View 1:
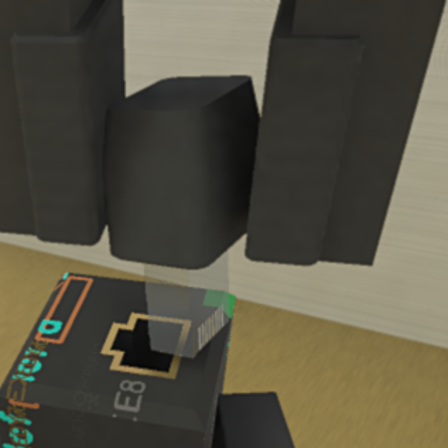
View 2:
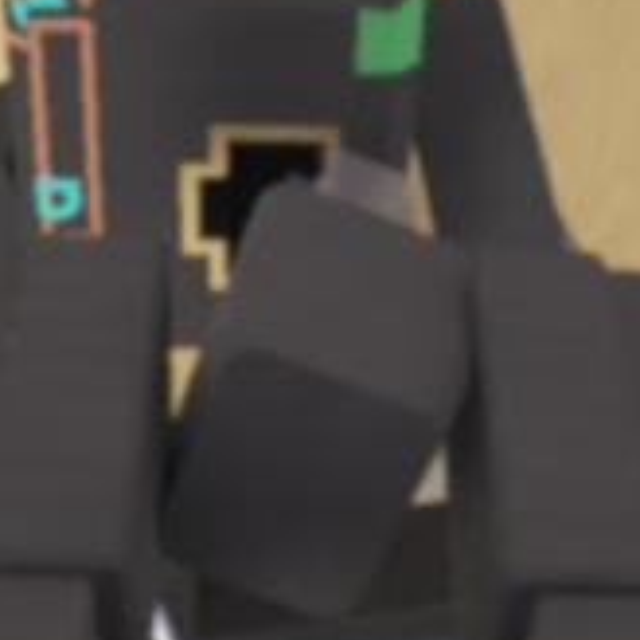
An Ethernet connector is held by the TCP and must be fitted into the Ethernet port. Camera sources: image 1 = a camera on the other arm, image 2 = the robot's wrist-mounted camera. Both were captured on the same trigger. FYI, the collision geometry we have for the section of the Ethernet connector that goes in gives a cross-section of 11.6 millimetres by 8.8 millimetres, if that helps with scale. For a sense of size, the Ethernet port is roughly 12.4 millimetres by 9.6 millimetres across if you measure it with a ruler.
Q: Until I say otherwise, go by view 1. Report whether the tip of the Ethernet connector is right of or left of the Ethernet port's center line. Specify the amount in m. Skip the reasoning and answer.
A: right, 0.0056 m

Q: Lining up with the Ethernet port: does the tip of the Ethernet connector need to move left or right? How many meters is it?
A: left, 0.0056 m

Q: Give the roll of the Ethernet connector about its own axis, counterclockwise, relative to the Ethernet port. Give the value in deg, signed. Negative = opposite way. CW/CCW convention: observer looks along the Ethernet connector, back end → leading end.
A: -18

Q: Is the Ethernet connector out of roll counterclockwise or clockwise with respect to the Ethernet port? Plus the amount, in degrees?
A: clockwise, 18 degrees

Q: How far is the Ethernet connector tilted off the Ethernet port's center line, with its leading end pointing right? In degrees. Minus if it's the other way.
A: 7

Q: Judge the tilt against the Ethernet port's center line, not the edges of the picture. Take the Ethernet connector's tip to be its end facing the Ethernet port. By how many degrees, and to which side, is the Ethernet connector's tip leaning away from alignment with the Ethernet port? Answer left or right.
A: 7 degrees, right

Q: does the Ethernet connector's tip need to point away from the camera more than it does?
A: yes

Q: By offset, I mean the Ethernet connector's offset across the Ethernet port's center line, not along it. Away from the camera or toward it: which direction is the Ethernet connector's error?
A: Toward the camera.

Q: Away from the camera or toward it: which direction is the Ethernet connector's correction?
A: Away from the camera.
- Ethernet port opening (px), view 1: (152, 344)
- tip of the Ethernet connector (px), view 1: (190, 336)
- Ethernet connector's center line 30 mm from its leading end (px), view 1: (181, 124)
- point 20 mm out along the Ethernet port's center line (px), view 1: (158, 223)
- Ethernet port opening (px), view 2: (273, 210)
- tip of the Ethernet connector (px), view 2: (347, 227)
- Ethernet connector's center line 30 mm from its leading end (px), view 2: (300, 454)
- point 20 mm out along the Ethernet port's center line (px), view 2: (272, 371)
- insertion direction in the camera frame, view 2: [0.04, -0.64, 0.77]
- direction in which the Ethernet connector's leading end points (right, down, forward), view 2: [0.17, -0.55, 0.82]
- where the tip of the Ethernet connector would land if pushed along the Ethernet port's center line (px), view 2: (346, 210)
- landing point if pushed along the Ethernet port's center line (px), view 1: (189, 348)
